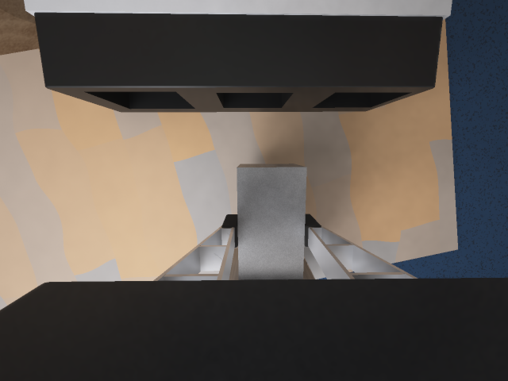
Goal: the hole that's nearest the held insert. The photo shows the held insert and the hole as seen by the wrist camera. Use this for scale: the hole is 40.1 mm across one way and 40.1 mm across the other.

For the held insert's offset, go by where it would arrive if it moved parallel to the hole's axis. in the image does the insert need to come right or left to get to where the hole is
left
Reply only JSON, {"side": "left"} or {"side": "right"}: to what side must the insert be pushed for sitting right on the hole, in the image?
{"side": "left"}
